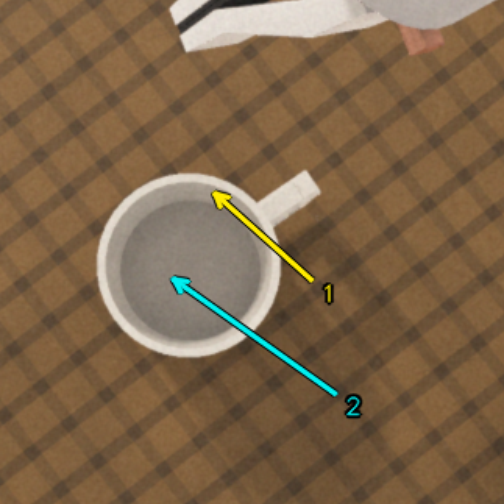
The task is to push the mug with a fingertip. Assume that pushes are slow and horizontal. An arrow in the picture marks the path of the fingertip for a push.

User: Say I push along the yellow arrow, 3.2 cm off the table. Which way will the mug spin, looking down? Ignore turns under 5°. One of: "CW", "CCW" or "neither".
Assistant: CCW
